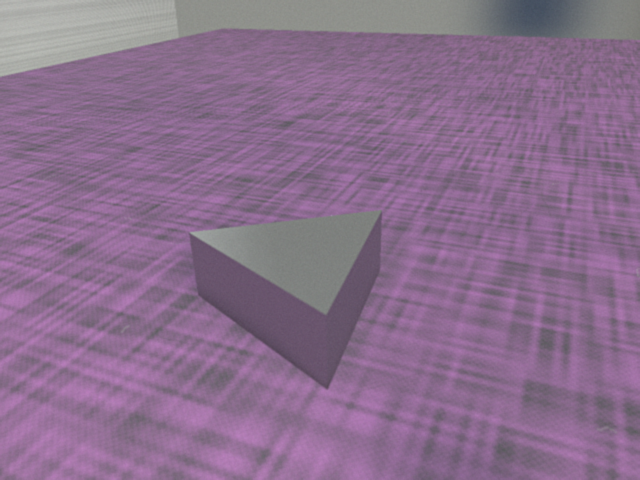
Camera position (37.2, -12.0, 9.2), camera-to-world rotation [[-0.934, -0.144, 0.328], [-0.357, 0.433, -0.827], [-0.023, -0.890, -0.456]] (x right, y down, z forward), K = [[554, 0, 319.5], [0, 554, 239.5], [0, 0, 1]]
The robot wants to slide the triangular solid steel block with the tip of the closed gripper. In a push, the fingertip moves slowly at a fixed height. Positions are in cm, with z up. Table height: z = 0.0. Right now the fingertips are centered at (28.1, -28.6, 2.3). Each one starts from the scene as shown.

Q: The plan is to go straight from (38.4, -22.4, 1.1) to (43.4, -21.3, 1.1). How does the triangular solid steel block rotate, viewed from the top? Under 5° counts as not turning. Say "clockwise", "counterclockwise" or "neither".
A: clockwise

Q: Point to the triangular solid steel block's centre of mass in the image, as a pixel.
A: (300, 280)

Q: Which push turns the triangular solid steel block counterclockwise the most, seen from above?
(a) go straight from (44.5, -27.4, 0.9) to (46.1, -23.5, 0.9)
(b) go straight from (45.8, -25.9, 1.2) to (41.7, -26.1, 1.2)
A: (a)

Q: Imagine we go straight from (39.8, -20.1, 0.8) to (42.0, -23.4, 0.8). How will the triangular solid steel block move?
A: It slides along with almost no turn.

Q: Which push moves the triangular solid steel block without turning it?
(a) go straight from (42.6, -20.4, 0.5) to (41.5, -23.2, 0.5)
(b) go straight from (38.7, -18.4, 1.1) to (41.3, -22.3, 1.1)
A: (b)
